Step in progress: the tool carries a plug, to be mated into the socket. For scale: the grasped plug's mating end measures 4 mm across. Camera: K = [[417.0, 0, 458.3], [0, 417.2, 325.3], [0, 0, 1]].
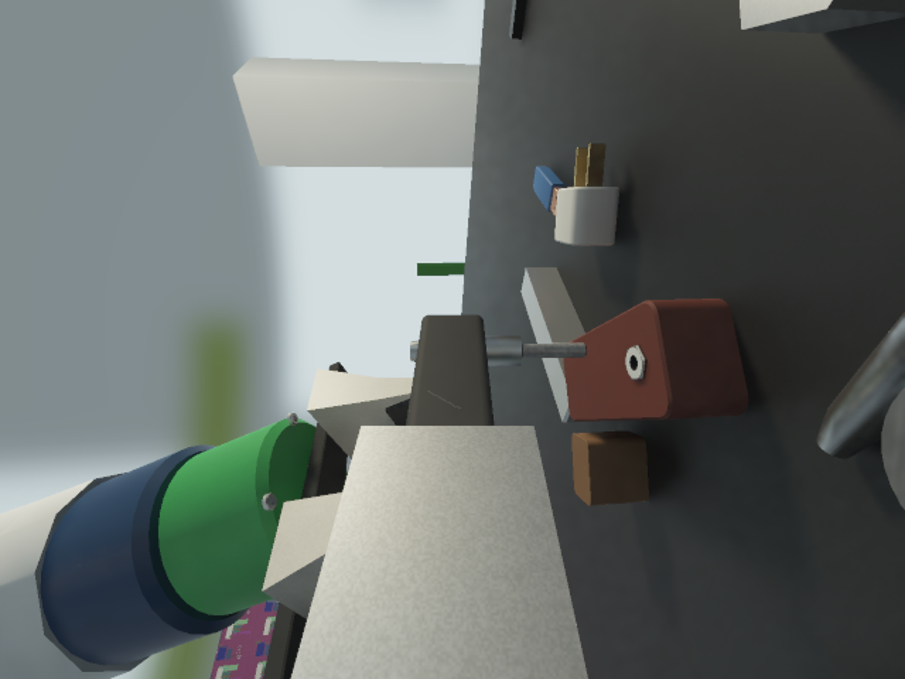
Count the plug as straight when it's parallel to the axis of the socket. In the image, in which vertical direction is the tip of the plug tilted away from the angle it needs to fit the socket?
Down

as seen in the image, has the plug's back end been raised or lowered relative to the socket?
it's been raised.

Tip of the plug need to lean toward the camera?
No

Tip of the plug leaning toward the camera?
Yes

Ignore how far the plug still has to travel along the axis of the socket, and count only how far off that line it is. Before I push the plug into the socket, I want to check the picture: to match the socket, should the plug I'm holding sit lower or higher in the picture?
lower

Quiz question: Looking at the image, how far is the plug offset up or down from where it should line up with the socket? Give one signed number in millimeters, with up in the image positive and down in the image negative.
+3.9 mm
